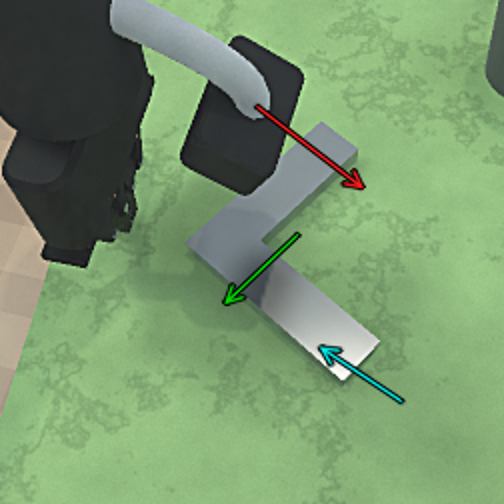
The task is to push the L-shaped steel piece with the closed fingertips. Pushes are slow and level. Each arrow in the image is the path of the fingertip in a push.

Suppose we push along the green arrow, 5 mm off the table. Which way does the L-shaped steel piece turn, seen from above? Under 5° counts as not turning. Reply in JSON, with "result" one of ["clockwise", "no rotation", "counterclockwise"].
{"result": "no rotation"}
